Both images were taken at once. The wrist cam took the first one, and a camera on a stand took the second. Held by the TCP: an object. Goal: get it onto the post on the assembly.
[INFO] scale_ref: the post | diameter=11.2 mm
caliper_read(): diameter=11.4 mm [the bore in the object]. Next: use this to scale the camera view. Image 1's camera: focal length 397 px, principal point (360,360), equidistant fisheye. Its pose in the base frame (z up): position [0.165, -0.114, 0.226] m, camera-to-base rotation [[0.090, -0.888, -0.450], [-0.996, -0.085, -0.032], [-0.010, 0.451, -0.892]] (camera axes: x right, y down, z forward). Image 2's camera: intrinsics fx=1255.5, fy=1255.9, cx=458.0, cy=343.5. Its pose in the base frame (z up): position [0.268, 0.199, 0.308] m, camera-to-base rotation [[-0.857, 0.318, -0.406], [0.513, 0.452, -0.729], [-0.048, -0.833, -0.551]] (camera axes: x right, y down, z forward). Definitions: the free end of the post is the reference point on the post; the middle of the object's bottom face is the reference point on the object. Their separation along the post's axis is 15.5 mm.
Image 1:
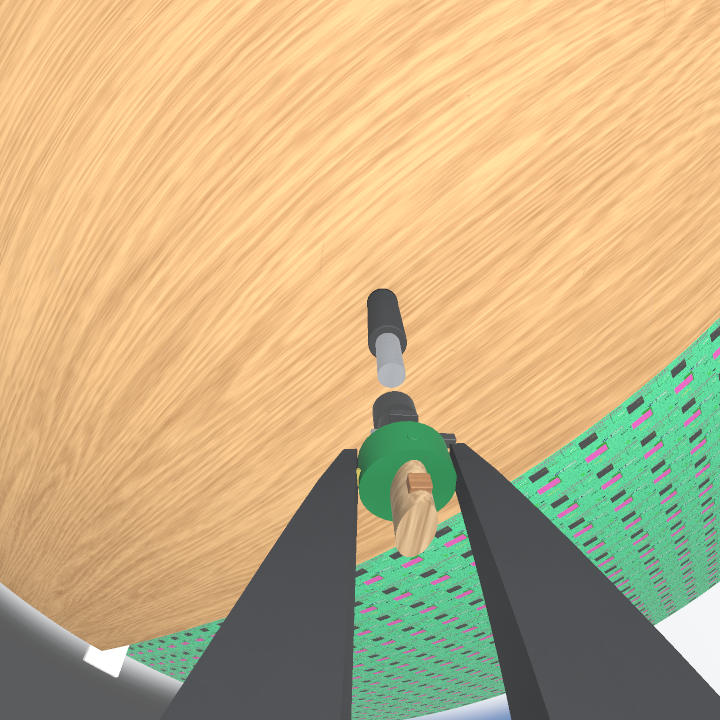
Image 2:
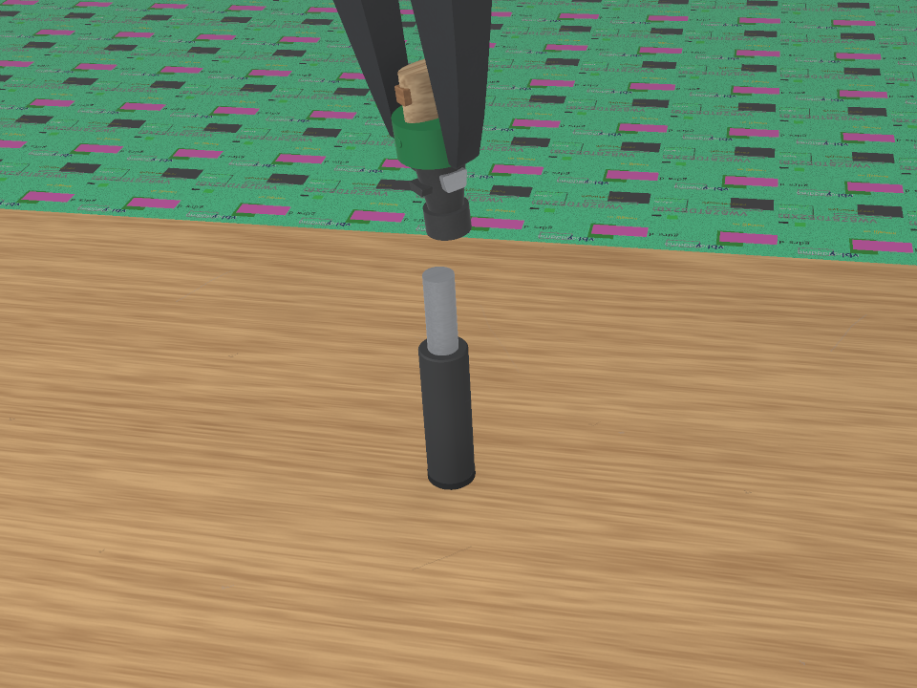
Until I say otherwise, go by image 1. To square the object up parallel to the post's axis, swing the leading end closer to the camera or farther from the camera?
Closer
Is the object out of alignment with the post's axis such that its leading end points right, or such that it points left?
Left
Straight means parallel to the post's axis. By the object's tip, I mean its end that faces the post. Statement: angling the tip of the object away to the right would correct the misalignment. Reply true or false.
true
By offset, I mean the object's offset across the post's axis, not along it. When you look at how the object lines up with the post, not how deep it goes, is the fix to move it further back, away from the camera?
No
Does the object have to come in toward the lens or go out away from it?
in
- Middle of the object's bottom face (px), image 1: (393,409)
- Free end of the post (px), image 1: (391,375)
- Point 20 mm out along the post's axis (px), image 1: (395,403)
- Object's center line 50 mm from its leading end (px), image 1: (411,506)
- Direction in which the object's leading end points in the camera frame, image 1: [-0.03, -0.40, 0.92]
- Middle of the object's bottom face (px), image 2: (449,229)
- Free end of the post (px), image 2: (438,274)
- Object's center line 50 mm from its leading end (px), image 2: (430,92)
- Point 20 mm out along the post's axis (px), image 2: (434,223)
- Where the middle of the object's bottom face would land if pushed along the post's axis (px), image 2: (451,269)
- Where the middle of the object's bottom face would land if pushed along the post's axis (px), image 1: (391,387)
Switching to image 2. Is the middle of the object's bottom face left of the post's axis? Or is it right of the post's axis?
Right
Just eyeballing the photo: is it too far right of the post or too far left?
It's too far right.
